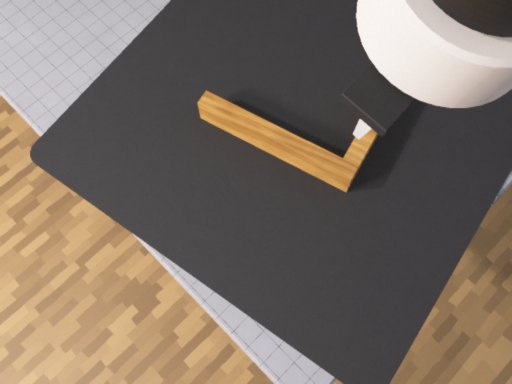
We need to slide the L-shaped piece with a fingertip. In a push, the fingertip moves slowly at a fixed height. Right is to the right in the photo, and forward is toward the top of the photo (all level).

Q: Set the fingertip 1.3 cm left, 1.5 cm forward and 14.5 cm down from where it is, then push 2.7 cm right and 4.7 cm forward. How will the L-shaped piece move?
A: It slides, and turns counterclockwise by about 20° (seen from above).
